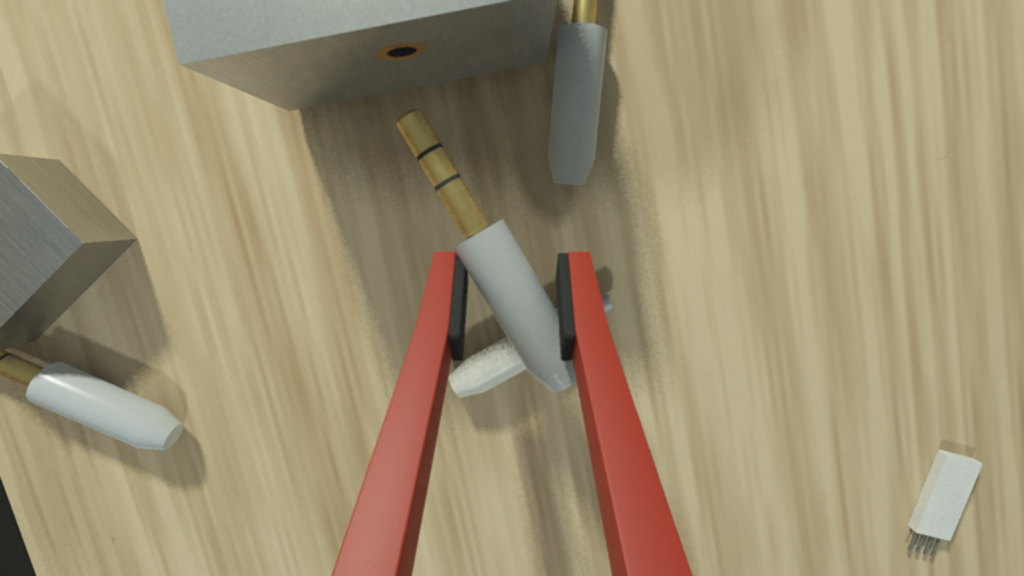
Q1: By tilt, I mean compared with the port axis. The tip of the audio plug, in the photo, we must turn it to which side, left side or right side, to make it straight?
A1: right
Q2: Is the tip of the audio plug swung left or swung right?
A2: It's swung left.
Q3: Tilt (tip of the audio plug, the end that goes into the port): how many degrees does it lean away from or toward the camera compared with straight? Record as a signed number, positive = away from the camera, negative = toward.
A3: 4°
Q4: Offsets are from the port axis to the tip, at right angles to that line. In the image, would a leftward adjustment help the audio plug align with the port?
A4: No
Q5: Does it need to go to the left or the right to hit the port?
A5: right
